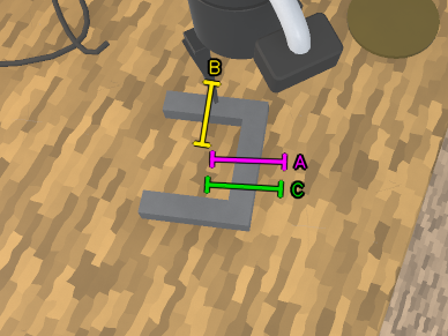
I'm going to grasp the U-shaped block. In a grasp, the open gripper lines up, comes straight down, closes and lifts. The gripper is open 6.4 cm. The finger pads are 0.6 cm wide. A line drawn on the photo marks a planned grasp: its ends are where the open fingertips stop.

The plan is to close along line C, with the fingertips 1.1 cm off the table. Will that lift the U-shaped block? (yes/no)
yes
